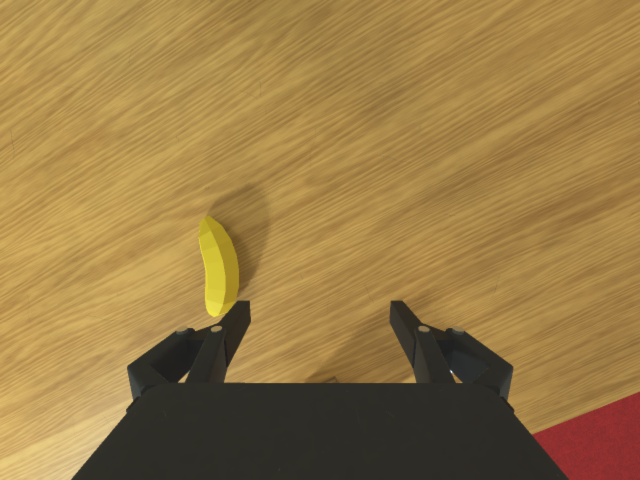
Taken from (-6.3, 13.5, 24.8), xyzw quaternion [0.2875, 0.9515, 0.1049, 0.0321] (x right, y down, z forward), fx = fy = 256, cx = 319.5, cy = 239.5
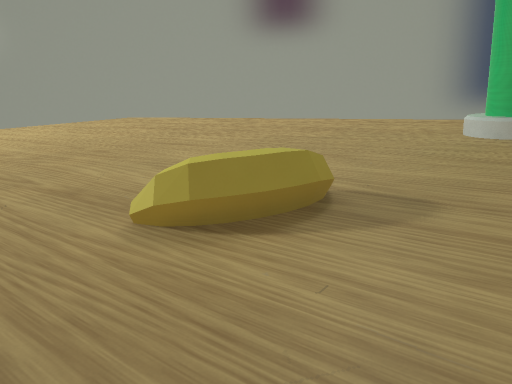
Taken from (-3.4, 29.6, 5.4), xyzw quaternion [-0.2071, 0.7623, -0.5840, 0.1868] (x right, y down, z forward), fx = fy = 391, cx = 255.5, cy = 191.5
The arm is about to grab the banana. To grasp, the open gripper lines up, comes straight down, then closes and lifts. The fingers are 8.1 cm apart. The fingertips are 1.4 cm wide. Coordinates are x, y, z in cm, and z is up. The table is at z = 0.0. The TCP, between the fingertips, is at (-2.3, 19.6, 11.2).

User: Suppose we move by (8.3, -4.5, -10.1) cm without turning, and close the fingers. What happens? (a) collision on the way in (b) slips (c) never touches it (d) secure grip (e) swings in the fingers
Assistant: d

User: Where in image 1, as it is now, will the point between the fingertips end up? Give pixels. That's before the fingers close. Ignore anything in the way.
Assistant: (223, 268)

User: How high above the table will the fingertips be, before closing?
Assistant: 1.1 cm

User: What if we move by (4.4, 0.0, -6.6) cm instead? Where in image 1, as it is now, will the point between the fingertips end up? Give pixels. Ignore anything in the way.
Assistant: (277, 299)

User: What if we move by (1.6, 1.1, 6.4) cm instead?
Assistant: (299, 446)
